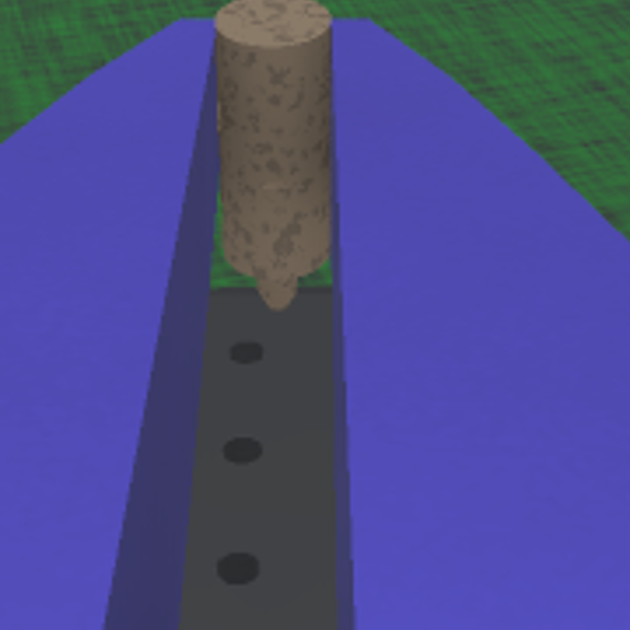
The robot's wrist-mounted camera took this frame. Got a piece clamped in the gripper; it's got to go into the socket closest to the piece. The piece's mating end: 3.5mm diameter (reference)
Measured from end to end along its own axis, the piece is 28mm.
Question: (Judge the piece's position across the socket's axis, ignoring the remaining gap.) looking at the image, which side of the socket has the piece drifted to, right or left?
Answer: right

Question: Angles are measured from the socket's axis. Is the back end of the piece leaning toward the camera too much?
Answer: Yes

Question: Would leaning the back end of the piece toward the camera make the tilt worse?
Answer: Yes

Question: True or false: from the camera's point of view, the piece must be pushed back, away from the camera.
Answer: False
